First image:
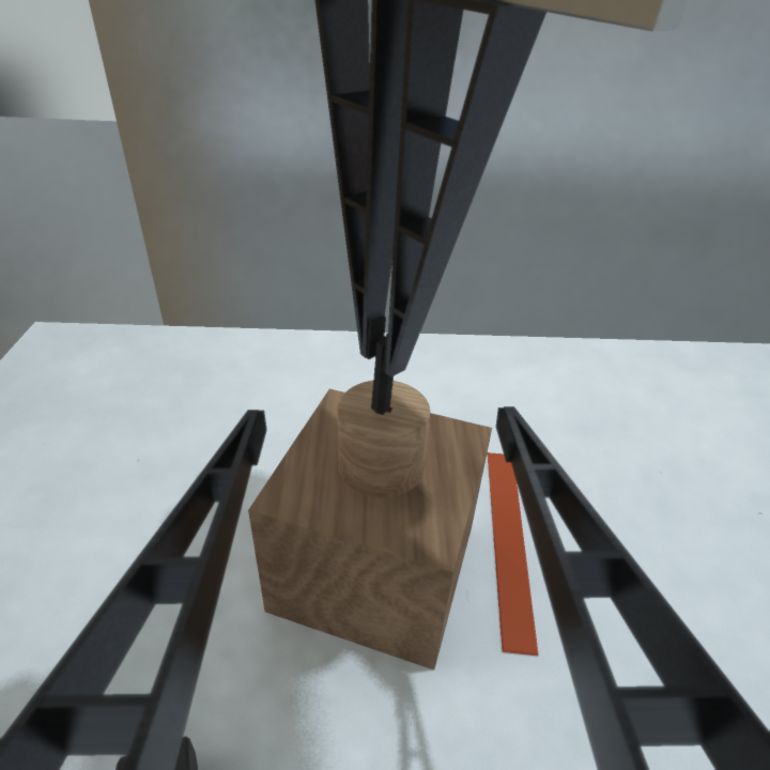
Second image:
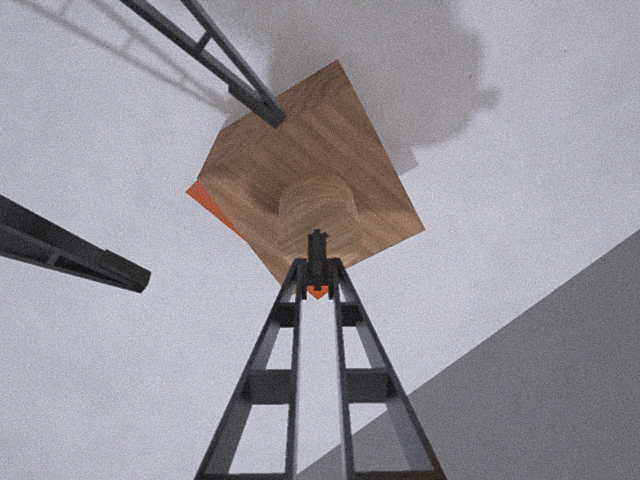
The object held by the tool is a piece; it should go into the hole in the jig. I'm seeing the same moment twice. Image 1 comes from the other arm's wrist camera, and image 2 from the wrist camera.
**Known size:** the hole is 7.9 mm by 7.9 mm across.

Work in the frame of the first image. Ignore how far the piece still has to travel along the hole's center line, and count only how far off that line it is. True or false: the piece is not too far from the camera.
True
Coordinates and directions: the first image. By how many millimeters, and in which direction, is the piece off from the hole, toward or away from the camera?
2.7 mm toward the camera
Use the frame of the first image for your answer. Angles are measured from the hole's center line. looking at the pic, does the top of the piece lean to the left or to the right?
right
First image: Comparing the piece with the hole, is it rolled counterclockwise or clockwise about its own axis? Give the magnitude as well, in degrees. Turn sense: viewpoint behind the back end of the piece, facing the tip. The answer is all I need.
clockwise, 29°
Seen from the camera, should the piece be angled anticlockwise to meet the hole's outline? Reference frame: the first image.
Yes
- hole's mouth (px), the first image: [382, 408]
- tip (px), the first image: [380, 406]
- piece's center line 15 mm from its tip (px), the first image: [383, 377]
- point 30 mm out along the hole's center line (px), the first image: [385, 347]
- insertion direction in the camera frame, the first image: [-0.04, 0.79, 0.61]
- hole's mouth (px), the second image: [319, 238]
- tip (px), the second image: [316, 236]
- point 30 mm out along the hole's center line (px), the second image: [323, 278]
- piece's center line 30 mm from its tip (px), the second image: [317, 279]
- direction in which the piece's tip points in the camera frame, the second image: [-0.01, -0.54, 0.84]
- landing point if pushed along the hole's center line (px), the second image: [316, 233]
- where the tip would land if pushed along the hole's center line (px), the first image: [380, 412]
